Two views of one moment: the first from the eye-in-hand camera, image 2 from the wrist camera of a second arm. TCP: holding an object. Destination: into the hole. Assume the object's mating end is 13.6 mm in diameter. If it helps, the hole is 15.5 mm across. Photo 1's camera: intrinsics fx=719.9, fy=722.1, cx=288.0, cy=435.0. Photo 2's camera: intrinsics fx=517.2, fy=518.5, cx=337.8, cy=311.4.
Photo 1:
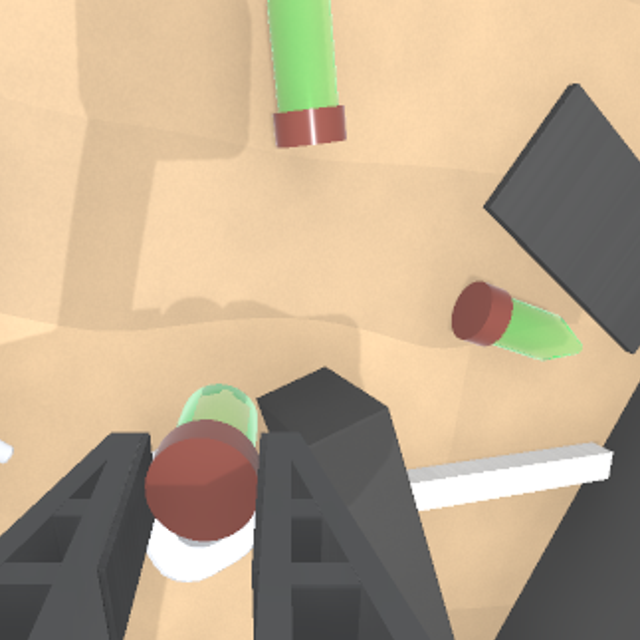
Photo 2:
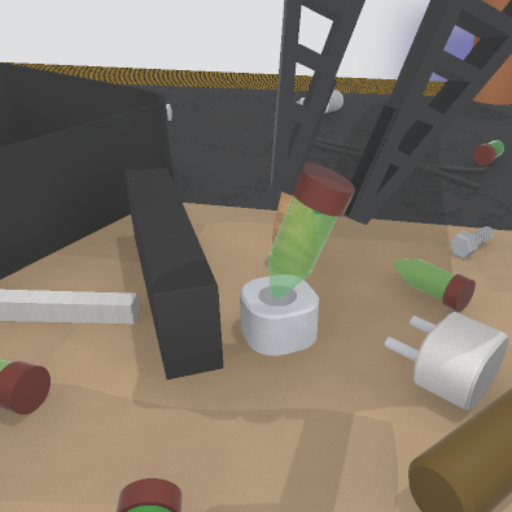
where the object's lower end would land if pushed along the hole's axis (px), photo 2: x=275, y=357
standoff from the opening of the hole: 25 mm
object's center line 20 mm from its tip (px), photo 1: x=216, y=436
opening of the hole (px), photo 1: x=204, y=519
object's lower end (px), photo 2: x=275, y=295

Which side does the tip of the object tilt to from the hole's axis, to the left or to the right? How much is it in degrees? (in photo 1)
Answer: 20 deg right
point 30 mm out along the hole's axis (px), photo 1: x=238, y=582
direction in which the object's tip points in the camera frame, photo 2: [-0.41, 0.77, 0.49]

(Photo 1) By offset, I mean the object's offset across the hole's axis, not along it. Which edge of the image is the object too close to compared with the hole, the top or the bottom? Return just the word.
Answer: top
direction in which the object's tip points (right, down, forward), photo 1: [0.00, -0.37, 0.93]
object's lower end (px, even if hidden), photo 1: x=225, y=398
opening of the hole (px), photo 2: x=277, y=295
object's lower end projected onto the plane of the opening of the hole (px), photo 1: x=195, y=365

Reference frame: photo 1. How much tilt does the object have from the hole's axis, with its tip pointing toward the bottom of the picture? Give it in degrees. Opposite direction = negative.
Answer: -1
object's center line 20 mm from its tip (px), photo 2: x=299, y=241
